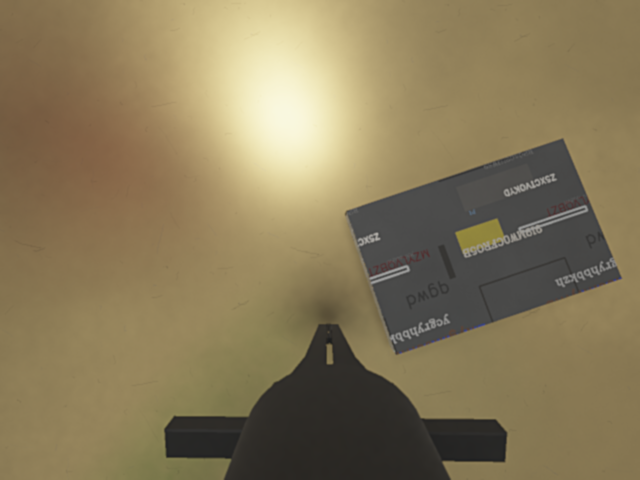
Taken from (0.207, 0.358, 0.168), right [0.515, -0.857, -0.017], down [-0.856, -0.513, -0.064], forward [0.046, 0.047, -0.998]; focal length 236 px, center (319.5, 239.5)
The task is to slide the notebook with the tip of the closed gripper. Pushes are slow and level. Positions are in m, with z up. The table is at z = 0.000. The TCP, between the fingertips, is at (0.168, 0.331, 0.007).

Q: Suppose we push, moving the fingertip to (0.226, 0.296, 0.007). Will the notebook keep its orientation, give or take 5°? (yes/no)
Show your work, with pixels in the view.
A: The push goes from (328, 326) to (417, 278).
In the view, it goes mostly right.
The center of mass is at (475, 244).
The push's line passes through the center of mass.
Pushing right, through the center of mass, slides it with almost no turn.
Answer: yes
